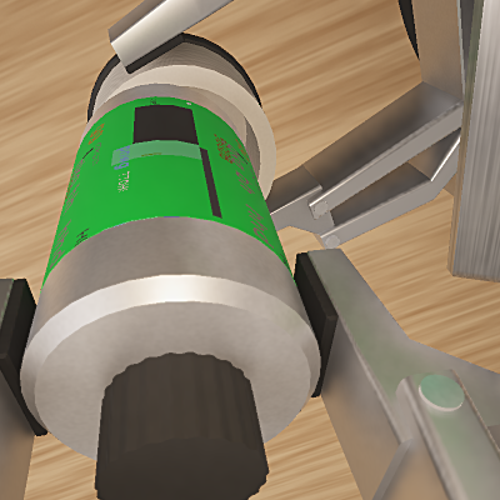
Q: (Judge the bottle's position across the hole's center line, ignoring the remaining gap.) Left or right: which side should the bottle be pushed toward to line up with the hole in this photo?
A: right

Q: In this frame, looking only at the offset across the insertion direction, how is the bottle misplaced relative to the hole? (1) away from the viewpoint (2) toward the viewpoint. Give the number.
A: 2
